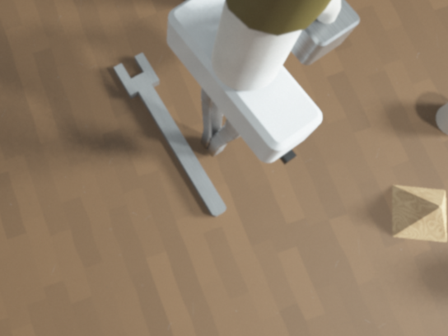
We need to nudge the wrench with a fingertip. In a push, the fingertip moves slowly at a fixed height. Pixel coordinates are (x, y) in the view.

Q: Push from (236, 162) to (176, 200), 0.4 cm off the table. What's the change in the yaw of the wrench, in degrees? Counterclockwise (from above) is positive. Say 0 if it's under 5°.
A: -23
